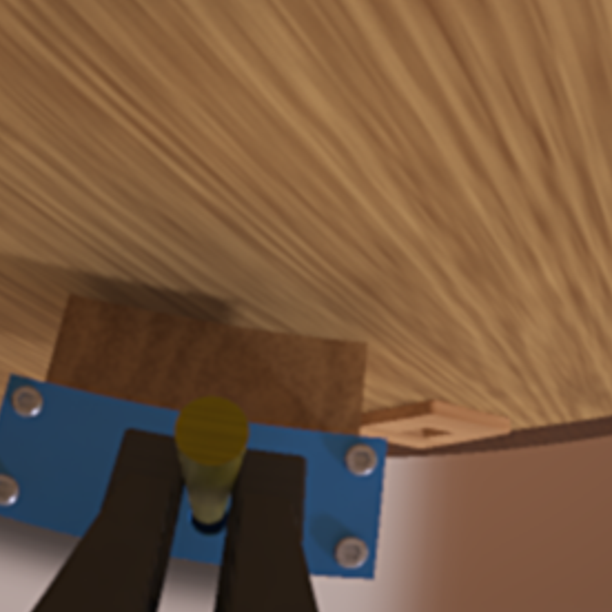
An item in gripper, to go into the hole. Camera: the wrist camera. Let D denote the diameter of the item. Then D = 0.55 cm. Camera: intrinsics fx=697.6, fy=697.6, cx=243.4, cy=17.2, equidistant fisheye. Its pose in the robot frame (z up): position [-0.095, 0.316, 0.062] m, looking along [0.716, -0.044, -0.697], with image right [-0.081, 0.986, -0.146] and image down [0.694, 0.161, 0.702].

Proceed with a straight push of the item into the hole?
Yes. It's lined up and straight, so guide it straight in.

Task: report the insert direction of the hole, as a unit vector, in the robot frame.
[1.00, 0.02, 0.00]

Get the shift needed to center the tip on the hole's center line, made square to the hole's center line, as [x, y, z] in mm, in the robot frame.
[0.0, 0.6, 0.4]

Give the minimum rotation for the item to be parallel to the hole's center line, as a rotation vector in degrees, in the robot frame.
[0, 1, -1]
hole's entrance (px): [209, 517]
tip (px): [208, 507]
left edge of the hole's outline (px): [190, 517]
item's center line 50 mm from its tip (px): [210, 465]
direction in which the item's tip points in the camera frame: [-0.05, 0.71, 0.70]
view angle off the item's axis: 5 degrees
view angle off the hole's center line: 3 degrees

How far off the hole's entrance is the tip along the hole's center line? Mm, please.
Can't tell exactly from nearly end-on: about 16 to 32 mm. A look from the side would settle it.
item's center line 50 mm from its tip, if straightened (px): [216, 473]
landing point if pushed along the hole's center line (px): [206, 515]
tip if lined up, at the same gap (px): [211, 509]
